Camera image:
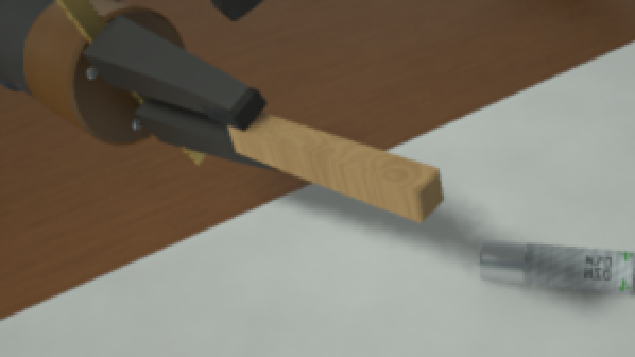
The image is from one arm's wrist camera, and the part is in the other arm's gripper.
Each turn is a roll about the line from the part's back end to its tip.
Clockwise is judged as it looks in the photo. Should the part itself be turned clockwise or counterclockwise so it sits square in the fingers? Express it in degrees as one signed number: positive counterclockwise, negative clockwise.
+20.5
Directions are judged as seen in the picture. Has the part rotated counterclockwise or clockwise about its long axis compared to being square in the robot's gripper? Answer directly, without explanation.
Clockwise
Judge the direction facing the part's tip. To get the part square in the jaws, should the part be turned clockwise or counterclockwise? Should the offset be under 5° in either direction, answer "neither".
Counterclockwise
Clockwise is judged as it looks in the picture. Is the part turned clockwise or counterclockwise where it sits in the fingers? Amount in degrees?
Clockwise, 20.5°
